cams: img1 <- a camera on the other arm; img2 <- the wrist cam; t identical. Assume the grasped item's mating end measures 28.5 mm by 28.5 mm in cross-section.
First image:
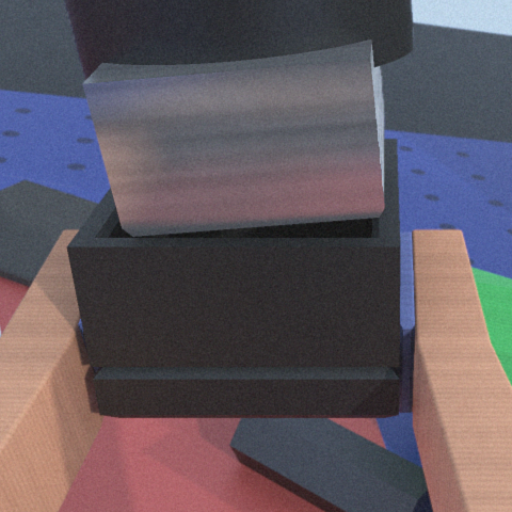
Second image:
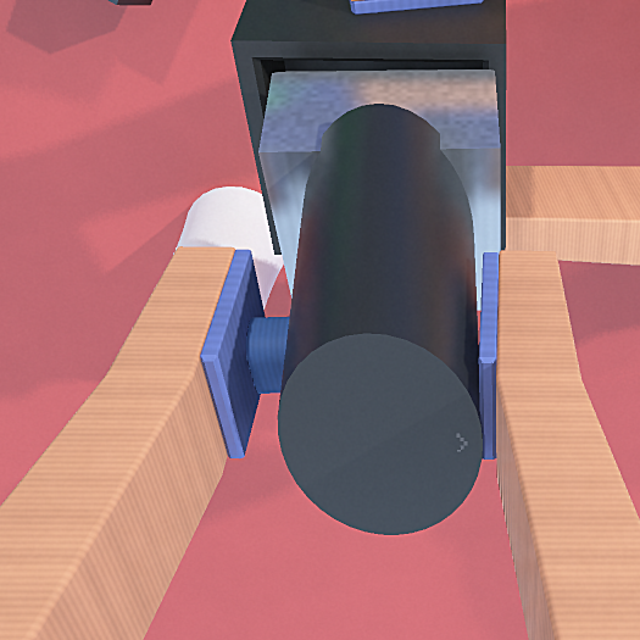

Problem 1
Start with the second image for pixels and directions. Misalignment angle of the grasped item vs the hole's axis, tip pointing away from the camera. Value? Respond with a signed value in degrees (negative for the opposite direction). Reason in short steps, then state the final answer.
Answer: If it were straight, the grasped item would be seen about 34° from end-on
It's seen about 39° from end-on
Its back end leans 39 - 34 = 5° away from the camera, so its tip points towards the camera
So: -5
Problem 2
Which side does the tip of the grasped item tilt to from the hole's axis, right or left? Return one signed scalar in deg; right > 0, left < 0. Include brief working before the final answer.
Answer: Tip at (393, 153)
50 mm back along its center line: (383, 444)
If it were straight, that would be at (358, 420)
The difference has a component of 27.9 px right
At about 9.44 px/mm, that's 27.9 / 9.44 = 3.0 mm
Its back end leans asin(3.0 / 50) = 3° that way, so its tip points left
So: -3
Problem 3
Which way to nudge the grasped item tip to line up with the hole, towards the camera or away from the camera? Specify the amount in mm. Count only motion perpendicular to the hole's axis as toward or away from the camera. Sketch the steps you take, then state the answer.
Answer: The second image: tip at (393, 153), hole at (380, 158)
The first image: tip at (269, 177), hole at (255, 185)
Let g be the gap along the axis, d the offset away from the second image's camera, and s the offset to the right in the second image
s ≈ 1.6 mm
In the second image it looks -1.0 mm out along the axis: 0.57 g + 0.82 d - 0.01 s = -1.0
In the first image it looks 0.9 mm out along the axis: 0.93 g + 0.12 d - 0.34 s = 0.9
Solving: g = 1.9 mm, d = -2.5 mm
So: Away, 2.5 mm
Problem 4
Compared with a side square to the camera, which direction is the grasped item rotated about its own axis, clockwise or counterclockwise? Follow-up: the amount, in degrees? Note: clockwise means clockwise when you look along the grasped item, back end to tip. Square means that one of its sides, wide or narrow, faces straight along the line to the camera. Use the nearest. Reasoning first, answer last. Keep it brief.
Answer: Across its tip, its midline runs from (295, 154) to (489, 151)
Square to the camera, that would run from (294, 146) to (489, 159)
So it's rolled about 6° counterclockwise
So: Counterclockwise, 6 deg
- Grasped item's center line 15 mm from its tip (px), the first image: (248, 54)
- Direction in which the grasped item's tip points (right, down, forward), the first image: [0.09, 0.84, 0.53]
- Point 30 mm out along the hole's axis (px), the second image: (360, 297)
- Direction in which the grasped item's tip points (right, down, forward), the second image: [-0.08, -0.76, 0.64]
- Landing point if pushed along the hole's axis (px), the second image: (394, 145)
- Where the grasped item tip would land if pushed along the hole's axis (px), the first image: (270, 191)
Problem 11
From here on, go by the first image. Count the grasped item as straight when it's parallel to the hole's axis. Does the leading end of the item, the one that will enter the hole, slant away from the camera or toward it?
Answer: away
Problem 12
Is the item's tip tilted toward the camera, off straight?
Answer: No.
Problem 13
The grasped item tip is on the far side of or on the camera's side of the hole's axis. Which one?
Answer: Camera's side
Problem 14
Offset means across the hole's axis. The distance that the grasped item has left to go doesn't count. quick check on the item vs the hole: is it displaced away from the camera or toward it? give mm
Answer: toward the camera, 2.4 mm
